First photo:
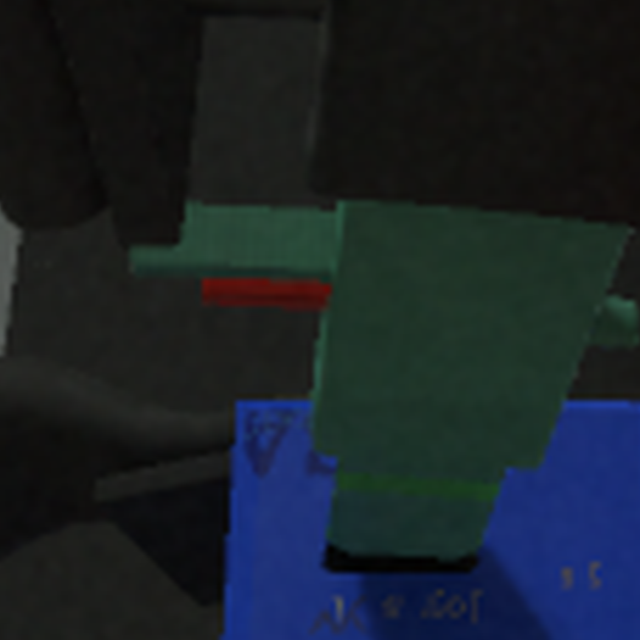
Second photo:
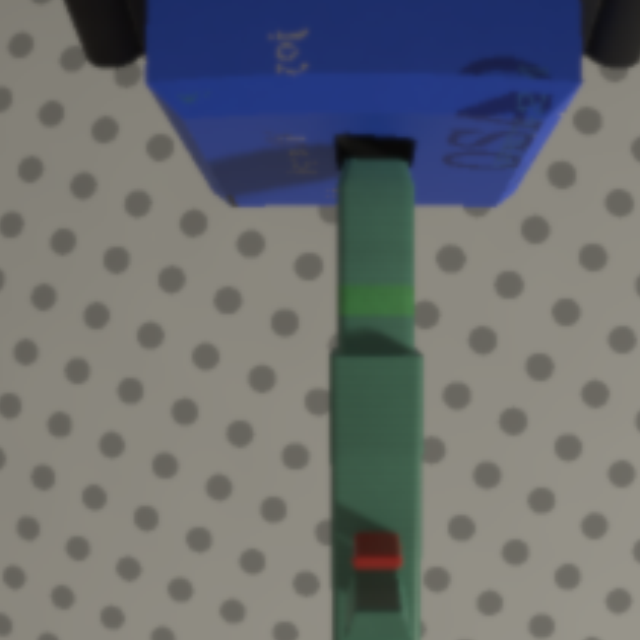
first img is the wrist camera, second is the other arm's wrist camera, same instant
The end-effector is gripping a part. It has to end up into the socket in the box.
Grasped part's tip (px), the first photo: (400, 528)
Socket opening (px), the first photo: (400, 535)
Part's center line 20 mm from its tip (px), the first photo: (446, 341)
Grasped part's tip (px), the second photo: (375, 166)
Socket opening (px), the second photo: (374, 153)
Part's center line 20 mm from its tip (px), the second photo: (375, 458)
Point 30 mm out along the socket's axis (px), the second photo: (374, 599)
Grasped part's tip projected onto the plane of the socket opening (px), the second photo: (375, 153)
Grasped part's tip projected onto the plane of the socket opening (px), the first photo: (400, 535)

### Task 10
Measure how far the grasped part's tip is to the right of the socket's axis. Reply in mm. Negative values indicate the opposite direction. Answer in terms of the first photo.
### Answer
0.0

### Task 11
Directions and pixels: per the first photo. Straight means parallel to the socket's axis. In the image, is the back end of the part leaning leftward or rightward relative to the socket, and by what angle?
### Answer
Rightward, 8°
